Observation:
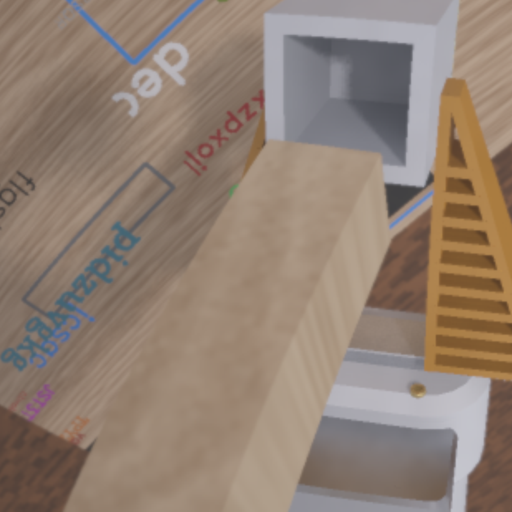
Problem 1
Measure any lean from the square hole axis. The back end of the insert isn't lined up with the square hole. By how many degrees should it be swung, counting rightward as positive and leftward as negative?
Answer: +8.8°

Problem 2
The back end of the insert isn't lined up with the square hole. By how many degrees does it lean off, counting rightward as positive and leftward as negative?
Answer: -8.8°

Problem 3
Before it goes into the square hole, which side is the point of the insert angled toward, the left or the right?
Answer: It's angled toward the right.

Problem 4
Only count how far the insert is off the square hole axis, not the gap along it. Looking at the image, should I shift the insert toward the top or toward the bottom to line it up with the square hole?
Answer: Shift it toward the top of the image.

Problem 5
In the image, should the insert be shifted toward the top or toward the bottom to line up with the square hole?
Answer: Toward the top

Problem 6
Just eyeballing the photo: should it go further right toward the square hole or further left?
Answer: It should go further right.

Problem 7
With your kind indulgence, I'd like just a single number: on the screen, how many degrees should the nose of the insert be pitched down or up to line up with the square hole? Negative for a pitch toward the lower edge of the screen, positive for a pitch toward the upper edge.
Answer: -14.1°

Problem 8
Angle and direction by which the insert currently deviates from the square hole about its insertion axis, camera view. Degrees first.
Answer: 2.3° counterclockwise

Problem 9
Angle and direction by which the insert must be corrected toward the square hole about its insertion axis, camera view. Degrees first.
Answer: 2.3° clockwise

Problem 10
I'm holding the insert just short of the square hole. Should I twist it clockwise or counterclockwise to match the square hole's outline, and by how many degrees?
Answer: Clockwise, 2.3 degrees.
